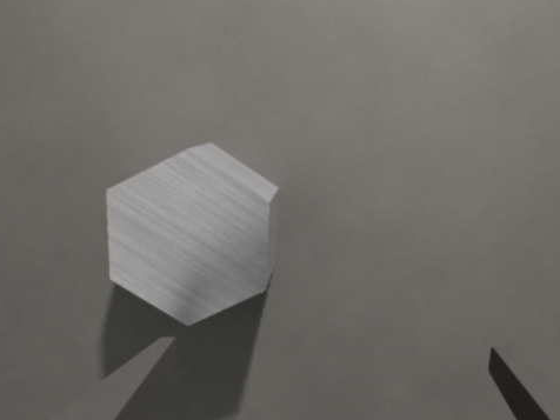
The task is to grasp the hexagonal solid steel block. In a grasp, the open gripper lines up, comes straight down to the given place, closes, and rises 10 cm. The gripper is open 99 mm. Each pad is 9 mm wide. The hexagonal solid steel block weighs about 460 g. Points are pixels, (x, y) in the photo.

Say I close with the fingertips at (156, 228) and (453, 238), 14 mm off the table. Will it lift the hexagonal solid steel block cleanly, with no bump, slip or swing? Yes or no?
No
